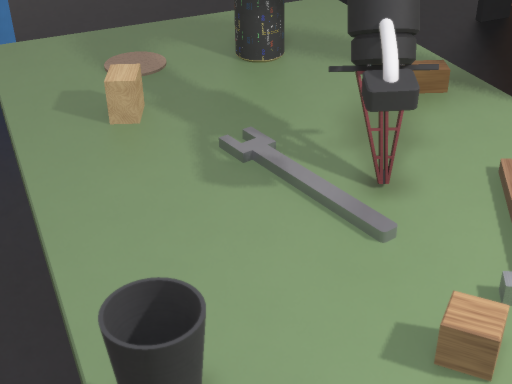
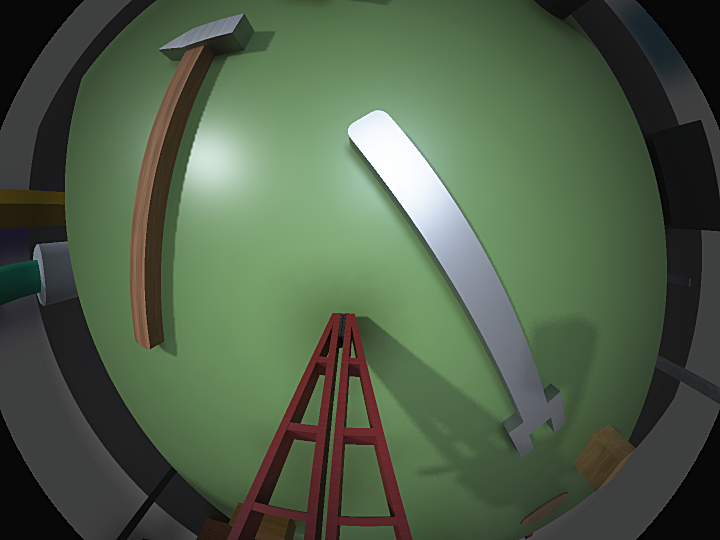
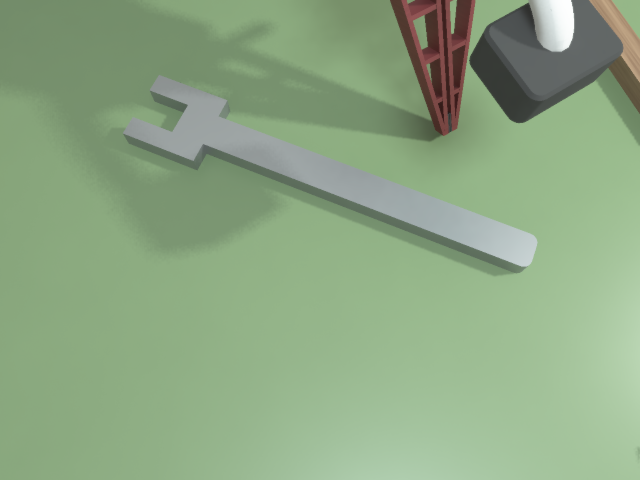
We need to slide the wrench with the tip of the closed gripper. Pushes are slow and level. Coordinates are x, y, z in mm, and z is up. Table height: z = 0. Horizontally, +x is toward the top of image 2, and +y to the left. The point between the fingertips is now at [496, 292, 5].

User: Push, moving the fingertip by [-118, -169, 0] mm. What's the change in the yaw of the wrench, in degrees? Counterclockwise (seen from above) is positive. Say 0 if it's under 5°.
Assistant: 14
